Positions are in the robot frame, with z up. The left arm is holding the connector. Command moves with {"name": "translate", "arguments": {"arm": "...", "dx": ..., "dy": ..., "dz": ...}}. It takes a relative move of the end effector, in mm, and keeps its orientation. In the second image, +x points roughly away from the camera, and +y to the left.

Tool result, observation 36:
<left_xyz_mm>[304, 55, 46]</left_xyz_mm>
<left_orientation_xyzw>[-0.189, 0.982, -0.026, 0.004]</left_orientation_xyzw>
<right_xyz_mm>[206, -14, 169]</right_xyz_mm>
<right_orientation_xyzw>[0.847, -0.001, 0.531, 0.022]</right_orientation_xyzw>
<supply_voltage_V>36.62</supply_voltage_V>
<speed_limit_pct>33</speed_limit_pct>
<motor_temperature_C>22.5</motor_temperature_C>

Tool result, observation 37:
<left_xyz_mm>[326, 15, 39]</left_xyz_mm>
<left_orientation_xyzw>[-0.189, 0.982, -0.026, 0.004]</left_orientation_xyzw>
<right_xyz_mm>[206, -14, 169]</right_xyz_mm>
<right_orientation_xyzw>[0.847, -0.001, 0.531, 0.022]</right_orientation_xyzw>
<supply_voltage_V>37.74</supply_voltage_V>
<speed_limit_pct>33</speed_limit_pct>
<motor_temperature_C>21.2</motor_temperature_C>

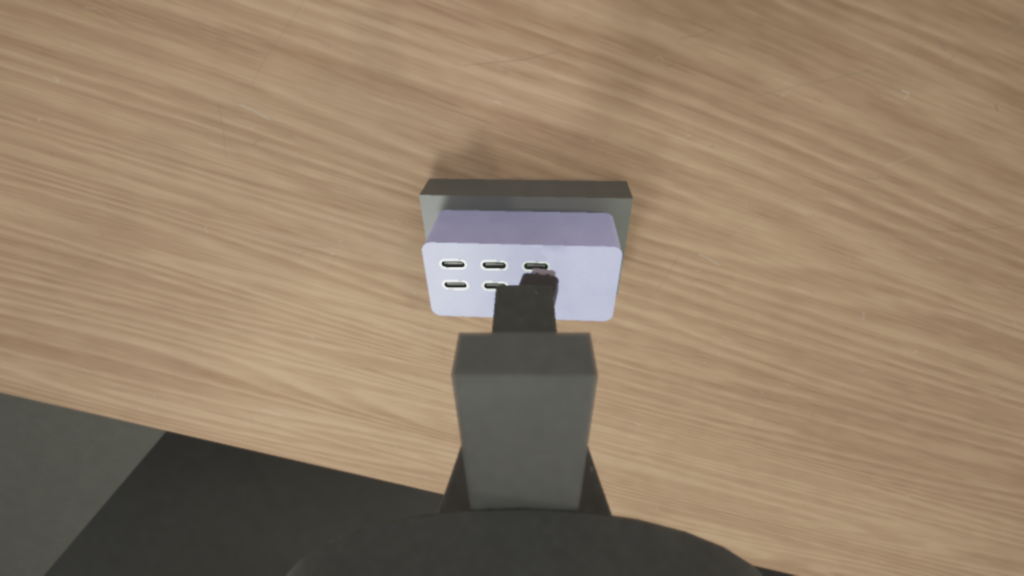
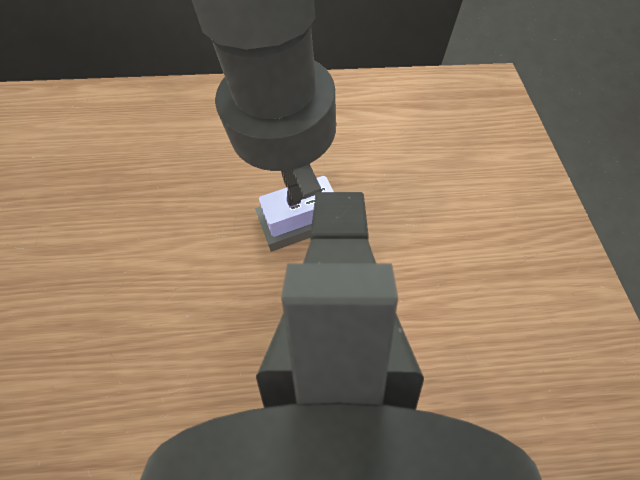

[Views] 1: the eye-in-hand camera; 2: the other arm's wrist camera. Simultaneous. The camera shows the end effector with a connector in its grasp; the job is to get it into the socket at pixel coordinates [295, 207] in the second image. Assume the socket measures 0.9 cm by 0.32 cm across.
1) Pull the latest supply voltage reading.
37.74 V
